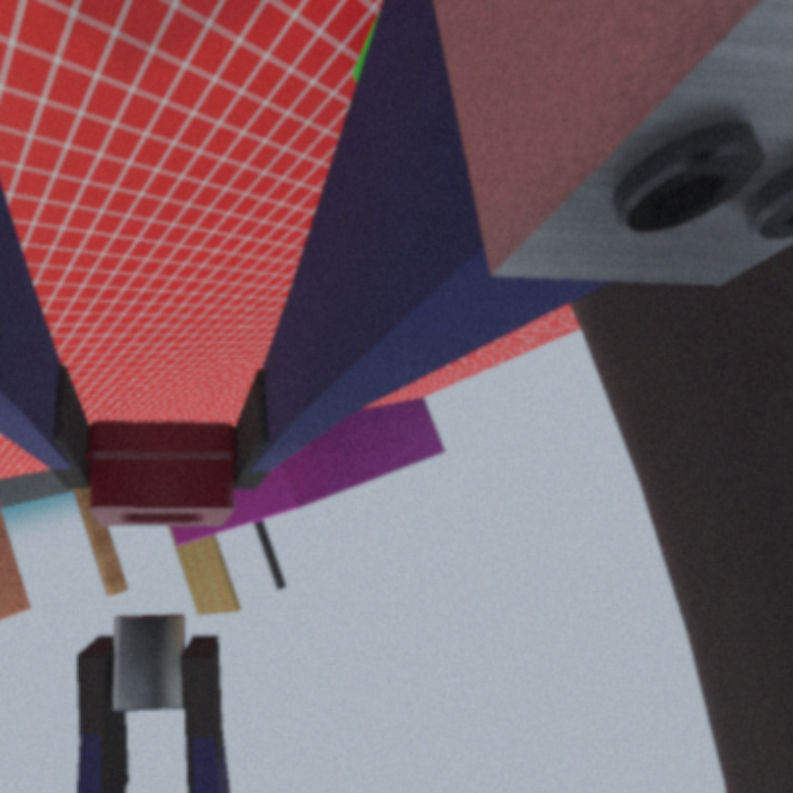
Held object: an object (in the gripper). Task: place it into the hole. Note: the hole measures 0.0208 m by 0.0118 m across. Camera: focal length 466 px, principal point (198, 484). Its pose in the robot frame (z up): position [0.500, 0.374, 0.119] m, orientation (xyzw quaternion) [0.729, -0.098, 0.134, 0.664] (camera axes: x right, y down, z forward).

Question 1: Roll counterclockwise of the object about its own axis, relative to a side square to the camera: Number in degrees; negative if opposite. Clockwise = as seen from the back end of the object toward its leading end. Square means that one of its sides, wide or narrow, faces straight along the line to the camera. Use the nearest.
0.8
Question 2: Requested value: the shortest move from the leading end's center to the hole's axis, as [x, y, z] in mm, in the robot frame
[2.8, -1.9, 1.3]
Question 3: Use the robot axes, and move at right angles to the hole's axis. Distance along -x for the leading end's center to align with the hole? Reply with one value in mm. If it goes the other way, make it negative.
-2.8
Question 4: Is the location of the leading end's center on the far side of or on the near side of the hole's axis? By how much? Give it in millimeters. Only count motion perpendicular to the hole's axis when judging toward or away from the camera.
Hard to tell from this view: probably between 10.0 mm to the near side and 4.0 mm to the far side. I'd look again from closer, or from another side.
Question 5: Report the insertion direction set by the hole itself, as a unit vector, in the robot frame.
[0.31, -0.15, -0.94]
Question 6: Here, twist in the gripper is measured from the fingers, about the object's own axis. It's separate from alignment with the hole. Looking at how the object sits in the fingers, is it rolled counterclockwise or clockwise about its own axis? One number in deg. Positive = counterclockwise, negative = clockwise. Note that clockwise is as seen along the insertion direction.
-13.1
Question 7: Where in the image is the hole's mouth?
(162, 518)
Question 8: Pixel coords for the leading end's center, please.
(150, 614)
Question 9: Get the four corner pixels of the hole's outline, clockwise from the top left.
(124, 514), (200, 514), (197, 521), (127, 521)
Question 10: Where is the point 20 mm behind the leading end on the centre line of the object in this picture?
(150, 694)
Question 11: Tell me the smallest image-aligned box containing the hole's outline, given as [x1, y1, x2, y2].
[124, 514, 200, 521]
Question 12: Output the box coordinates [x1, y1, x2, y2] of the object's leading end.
[116, 613, 183, 615]
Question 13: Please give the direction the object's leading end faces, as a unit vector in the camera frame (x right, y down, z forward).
[-0.02, -0.97, 0.25]
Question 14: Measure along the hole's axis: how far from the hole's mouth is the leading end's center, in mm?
26.7 mm
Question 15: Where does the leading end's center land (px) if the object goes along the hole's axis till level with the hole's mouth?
(151, 517)
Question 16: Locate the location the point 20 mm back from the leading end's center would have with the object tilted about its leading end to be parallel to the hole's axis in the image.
(149, 694)
